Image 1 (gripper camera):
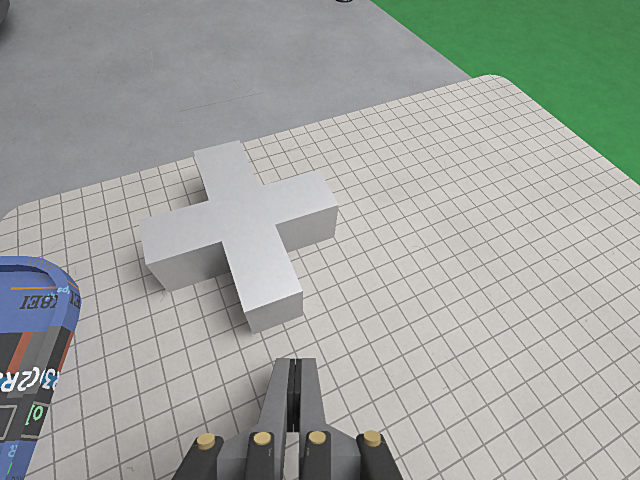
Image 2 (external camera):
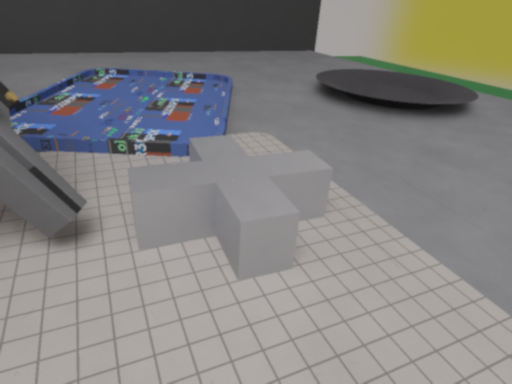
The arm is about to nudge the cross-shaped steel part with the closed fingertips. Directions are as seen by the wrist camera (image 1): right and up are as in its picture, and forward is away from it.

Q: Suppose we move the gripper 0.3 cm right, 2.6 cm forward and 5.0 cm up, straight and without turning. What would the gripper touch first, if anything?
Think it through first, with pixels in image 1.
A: Path of the gripper's tip: (295, 375) to (306, 256)
Height above the table: 1.4 cm to 1.9 cm
After 2.2 cm, a finger hits the cross-shaped steel part at (282, 307).
Answer: The cross-shaped steel part
